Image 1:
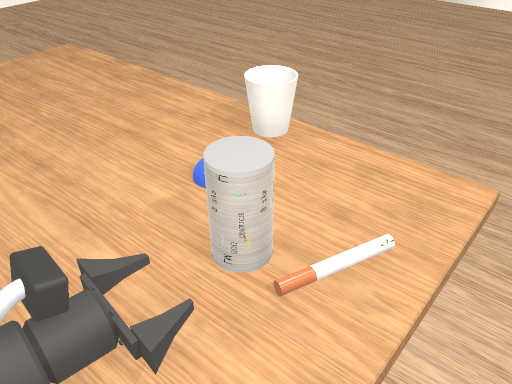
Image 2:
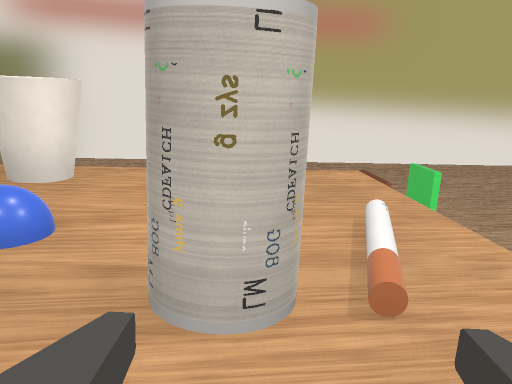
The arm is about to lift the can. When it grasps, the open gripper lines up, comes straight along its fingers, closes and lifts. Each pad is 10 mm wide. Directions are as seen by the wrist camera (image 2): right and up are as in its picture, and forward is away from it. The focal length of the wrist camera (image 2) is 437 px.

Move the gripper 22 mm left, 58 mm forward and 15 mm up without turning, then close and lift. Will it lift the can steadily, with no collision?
No
